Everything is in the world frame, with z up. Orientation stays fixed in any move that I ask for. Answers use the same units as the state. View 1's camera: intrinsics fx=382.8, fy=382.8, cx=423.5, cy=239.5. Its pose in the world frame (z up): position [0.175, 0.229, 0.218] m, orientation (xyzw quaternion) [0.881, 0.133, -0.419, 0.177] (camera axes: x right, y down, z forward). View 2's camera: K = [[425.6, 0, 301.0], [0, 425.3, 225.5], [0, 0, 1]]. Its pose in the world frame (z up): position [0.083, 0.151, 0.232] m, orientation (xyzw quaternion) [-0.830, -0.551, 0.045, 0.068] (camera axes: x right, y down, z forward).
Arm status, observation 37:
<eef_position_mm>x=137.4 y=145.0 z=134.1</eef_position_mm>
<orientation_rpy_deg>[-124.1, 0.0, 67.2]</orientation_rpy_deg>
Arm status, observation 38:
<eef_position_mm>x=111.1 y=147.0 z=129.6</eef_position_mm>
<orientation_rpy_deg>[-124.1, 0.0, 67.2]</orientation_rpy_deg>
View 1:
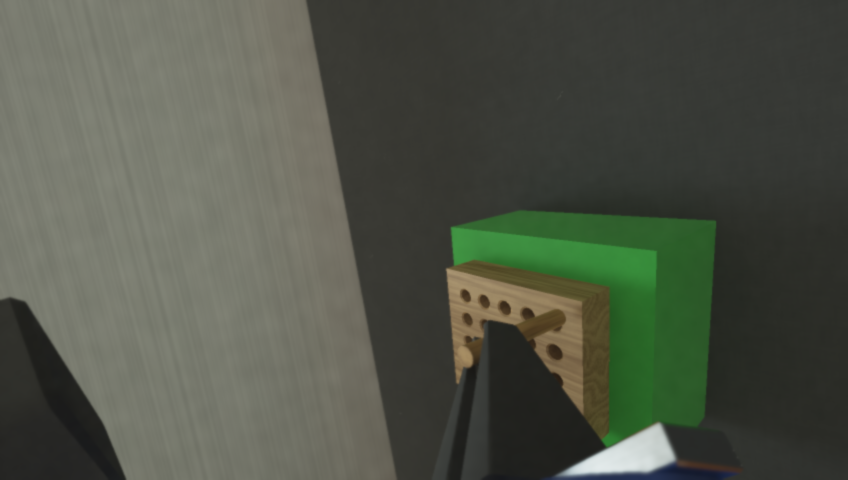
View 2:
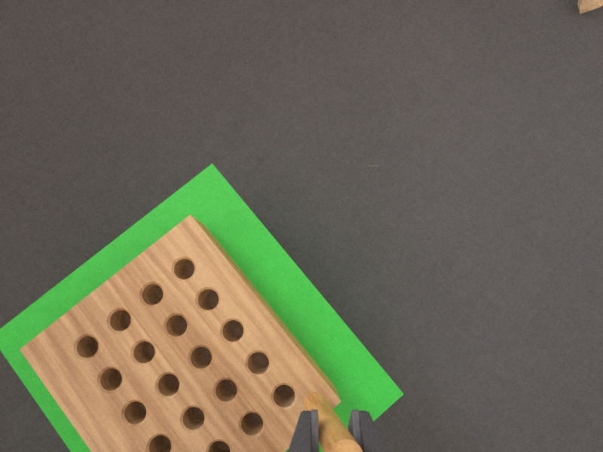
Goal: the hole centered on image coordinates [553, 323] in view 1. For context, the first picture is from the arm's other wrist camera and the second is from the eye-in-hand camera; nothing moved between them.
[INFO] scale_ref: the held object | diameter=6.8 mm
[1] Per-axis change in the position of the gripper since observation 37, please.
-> x=-26.3 y=2.0 z=-4.5
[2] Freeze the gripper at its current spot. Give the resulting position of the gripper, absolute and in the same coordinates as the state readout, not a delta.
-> x=111.1 y=147.0 z=129.6
